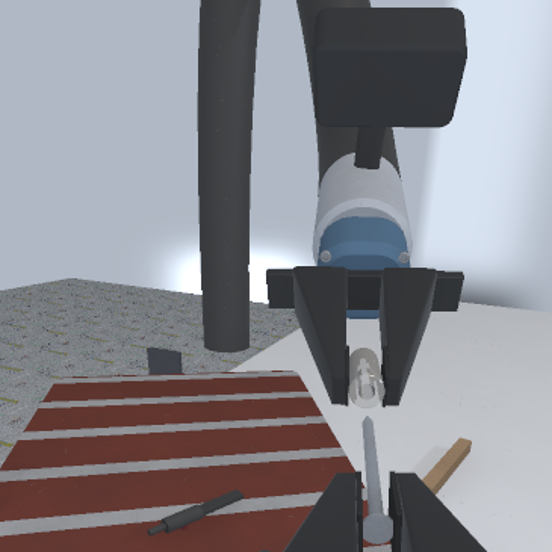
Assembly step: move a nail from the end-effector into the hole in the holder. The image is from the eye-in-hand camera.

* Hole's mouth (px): [366, 391]
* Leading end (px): [367, 416]
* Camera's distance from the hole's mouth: 17.4 cm
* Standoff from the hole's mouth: 10 mm
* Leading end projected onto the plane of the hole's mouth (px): [365, 405]

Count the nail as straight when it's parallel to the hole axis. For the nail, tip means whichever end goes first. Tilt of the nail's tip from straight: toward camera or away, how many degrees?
Toward, 3.8°

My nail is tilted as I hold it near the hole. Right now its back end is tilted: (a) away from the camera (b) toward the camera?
a

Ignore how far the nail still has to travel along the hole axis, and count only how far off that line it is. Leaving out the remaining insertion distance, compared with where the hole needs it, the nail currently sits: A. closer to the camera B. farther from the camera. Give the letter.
B

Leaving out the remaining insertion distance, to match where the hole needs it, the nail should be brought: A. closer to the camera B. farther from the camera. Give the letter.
A
